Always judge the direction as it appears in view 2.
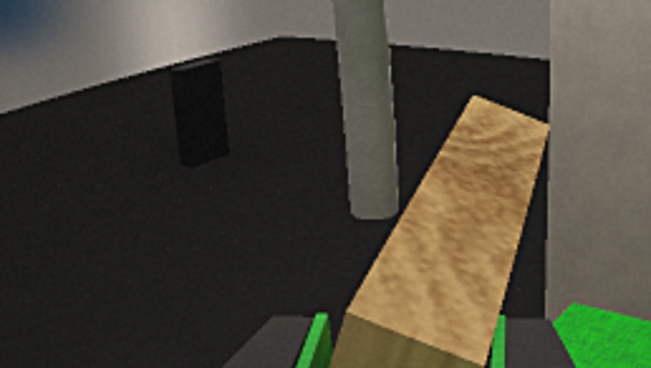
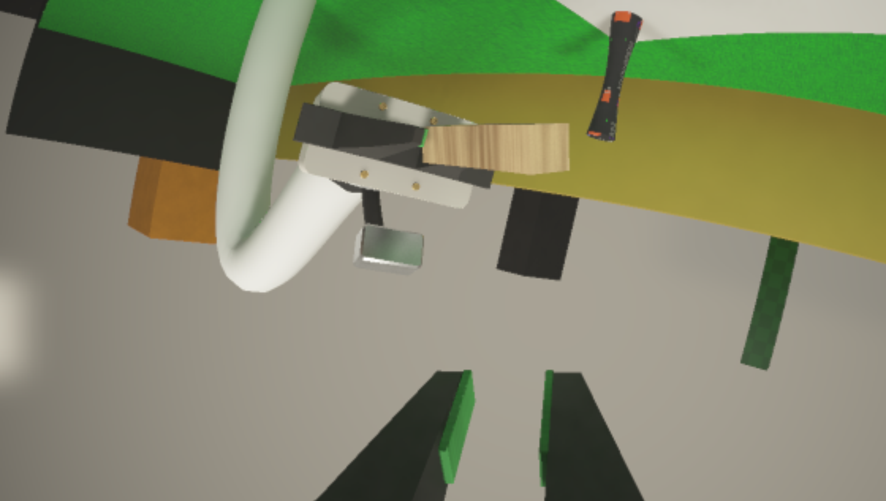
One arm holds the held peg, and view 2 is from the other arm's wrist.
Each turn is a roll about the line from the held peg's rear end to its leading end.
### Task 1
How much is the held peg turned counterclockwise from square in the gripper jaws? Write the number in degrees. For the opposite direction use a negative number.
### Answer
21
